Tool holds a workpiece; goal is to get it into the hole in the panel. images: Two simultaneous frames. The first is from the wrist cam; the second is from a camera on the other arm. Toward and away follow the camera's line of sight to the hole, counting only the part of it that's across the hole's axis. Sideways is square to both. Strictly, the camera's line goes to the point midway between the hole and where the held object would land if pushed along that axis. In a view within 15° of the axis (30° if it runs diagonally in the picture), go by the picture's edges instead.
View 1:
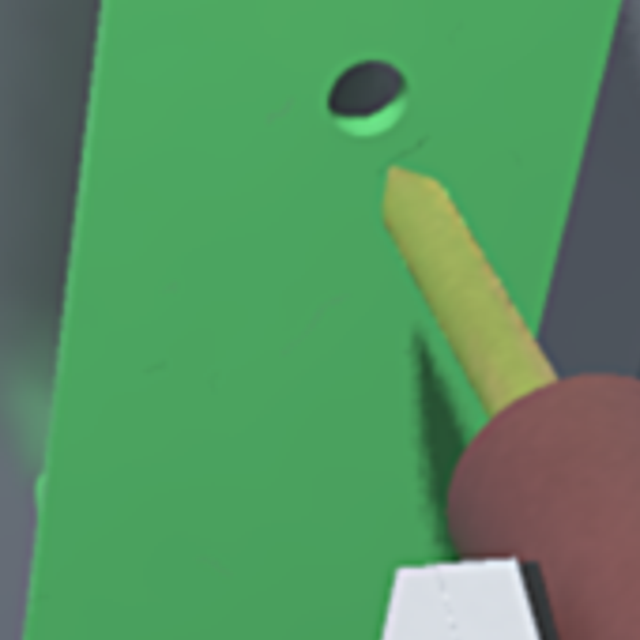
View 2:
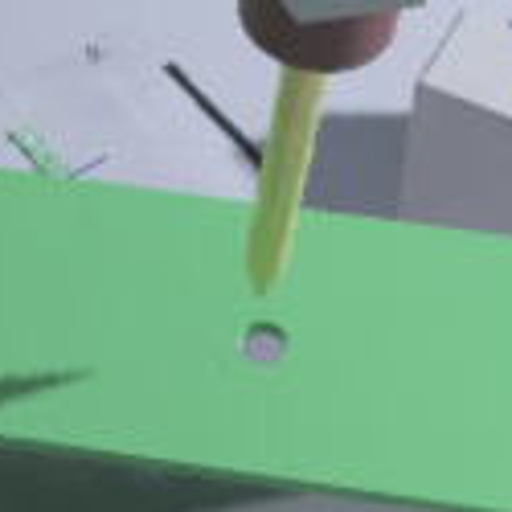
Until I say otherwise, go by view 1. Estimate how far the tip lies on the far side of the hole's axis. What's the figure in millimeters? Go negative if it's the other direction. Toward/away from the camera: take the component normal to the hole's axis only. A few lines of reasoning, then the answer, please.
View 1: tip at (393, 171), hole at (368, 98)
View 2: tip at (257, 295), hole at (263, 342)
Let g be the gap along the axis, d the offset away from view 1's camera, and s the offset to the right in view 1
s ≈ -0.2 mm
In view 1 it looks 3.9 mm out along the axis: 0.48 g + 0.88 d = 3.9
In view 2 it looks 3.8 mm out along the axis: 0.53 g - 0.32 d - 0.78 s = 3.8
Solving: g = 7.2 mm, d = 0.5 mm
Answer: 0.5
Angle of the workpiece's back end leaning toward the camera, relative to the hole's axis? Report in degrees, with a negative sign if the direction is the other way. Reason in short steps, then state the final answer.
Tip at (393, 171)
30 mm back along its center line: (544, 437)
If it were straight, that would be at (525, 501)
The difference has a component of 49.1 px toward the camera
At about 18.89 px/mm, that's 49.1 / 18.89 = 2.6 mm
Its back end leans asin(2.6 / 30) = 5° that way, so its tip points away from the camera
Answer: 5
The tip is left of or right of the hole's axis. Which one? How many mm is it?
Left, 0.2 mm
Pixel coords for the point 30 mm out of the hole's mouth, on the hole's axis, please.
(489, 401)
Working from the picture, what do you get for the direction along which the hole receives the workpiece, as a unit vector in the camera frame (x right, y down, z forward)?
[-0.05, -0.66, 0.75]
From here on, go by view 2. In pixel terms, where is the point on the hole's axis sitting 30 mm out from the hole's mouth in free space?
(268, 117)
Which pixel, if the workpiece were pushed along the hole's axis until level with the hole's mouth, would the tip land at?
(257, 342)
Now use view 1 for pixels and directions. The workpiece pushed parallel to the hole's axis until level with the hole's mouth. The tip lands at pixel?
(368, 107)
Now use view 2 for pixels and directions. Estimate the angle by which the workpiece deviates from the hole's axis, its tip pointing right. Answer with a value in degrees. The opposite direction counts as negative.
-6
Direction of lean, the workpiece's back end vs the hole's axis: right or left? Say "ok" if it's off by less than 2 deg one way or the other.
Right
